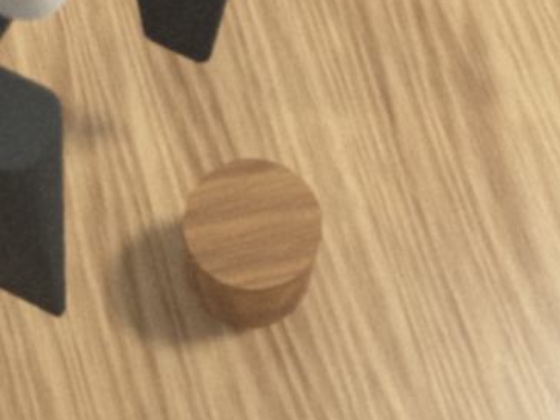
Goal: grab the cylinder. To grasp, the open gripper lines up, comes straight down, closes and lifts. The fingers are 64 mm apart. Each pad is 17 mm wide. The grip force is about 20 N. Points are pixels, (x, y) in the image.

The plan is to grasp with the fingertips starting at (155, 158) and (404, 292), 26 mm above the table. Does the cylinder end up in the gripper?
Yes
